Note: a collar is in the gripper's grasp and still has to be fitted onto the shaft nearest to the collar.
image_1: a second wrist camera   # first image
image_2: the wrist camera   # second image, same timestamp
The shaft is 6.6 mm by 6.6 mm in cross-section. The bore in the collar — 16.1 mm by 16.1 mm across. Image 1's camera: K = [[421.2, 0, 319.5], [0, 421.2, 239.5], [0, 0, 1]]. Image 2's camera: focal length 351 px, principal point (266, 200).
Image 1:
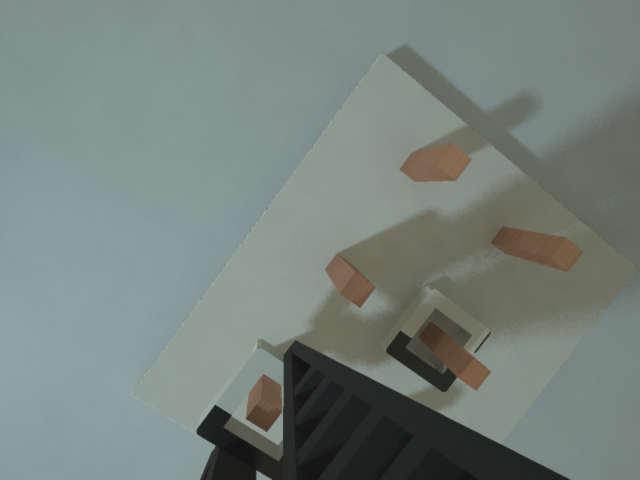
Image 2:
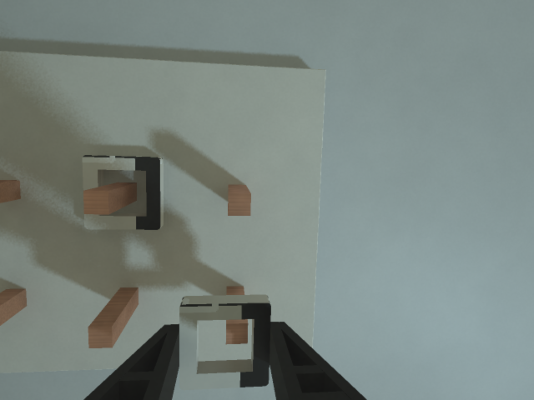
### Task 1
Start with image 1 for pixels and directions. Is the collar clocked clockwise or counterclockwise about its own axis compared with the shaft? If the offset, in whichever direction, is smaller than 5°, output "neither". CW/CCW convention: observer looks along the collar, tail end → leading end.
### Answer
neither
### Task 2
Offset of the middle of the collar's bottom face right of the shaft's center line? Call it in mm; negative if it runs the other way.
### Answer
+1.8
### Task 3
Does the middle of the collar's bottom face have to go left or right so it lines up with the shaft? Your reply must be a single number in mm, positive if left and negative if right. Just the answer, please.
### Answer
+1.8
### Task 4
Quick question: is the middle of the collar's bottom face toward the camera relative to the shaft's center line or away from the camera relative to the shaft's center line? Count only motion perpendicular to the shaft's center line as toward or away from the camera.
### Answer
Toward
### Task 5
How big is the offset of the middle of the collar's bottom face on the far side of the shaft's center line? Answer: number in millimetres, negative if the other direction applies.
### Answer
-3.1
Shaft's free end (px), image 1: (264, 415)
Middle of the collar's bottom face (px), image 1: (271, 404)
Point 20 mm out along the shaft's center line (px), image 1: (261, 467)
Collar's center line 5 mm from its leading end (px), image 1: (271, 415)
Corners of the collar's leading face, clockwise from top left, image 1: (259, 336), (341, 391), (282, 469), (198, 418)
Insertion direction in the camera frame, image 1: [-0.11, -0.12, 0.99]
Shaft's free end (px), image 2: (236, 333)
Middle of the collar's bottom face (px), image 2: (225, 335)
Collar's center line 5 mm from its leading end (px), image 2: (225, 344)
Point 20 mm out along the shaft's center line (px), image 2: (238, 374)
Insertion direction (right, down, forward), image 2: [-0.11, -0.12, 0.99]
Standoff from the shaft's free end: 0.3 mm
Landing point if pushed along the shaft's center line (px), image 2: (225, 335)
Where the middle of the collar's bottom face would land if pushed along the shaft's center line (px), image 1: (271, 403)
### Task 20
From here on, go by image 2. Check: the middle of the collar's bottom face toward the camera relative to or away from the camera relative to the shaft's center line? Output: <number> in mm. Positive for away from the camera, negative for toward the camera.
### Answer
+0.2
